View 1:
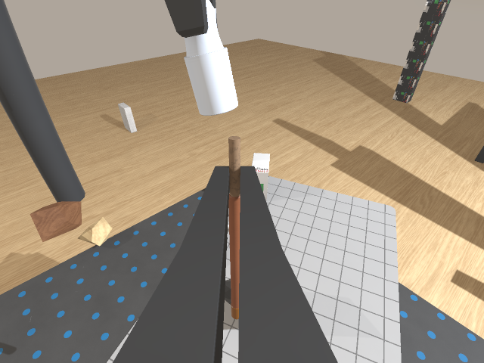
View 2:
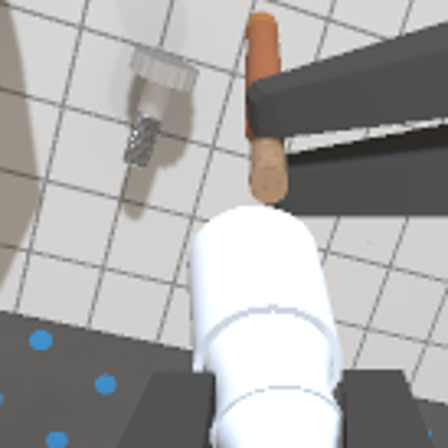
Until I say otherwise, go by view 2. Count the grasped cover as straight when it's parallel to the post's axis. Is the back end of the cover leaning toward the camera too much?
No
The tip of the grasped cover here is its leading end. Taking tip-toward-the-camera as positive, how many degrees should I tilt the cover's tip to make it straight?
-11 degrees
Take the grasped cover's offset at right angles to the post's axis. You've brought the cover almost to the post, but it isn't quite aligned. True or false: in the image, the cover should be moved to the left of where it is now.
False
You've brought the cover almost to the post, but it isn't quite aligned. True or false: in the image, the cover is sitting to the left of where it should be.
True
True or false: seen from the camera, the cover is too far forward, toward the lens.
False
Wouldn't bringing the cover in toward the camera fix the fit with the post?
Yes
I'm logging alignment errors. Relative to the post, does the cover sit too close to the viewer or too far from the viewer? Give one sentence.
It sits too far from the viewer.
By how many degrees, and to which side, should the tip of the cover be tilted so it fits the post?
4° to the right
